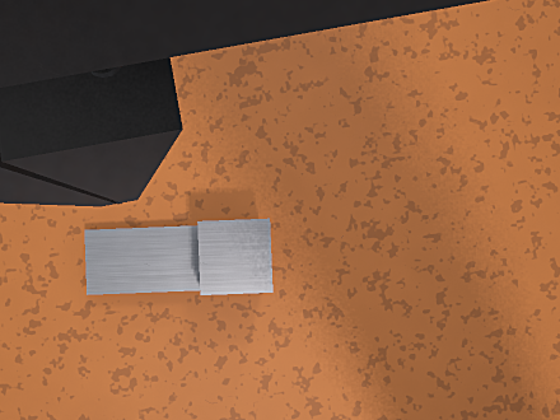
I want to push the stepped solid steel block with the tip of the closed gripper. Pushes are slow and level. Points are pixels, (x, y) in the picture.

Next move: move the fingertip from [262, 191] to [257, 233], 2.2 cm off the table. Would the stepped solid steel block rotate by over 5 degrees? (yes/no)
yes
